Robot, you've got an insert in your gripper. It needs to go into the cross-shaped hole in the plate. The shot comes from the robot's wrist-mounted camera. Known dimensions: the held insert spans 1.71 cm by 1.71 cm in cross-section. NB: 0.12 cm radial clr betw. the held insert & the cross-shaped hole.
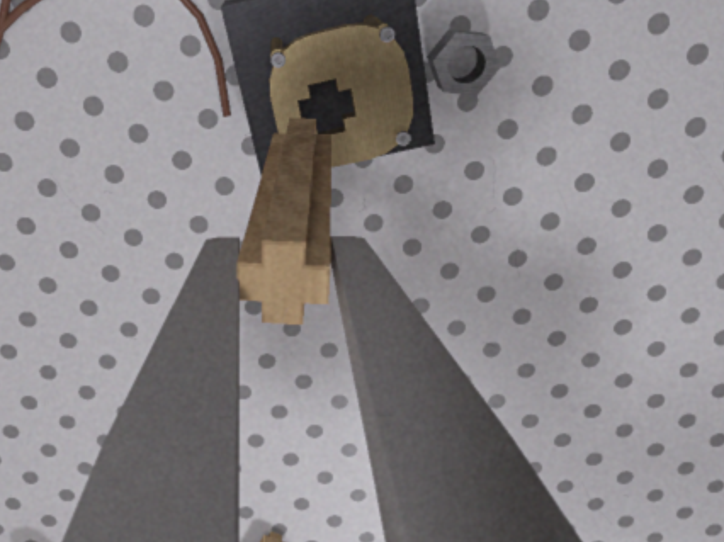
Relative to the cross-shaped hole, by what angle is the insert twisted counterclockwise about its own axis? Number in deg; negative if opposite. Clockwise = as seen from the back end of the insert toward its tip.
-13

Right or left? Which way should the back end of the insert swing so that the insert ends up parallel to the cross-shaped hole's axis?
Right

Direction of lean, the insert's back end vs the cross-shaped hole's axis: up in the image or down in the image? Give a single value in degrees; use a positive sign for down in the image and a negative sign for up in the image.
1

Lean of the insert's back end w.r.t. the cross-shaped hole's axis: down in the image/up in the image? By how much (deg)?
Down, 1 degree

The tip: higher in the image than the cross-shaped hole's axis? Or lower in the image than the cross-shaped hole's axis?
Lower

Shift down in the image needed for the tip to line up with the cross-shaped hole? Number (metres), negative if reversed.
-0.001

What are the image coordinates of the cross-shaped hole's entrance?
x=327, y=108

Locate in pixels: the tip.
x=302, y=146

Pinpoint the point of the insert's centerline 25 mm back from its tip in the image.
x=298, y=172

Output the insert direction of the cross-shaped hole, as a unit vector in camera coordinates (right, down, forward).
[0.02, -0.39, 0.92]

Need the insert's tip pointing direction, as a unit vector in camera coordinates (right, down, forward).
[0.11, -0.40, 0.91]

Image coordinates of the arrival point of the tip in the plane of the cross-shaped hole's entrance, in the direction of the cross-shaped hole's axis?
x=295, y=111

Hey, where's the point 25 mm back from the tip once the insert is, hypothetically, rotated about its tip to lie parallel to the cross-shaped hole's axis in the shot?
x=306, y=171

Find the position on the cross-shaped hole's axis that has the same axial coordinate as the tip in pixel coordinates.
x=339, y=142
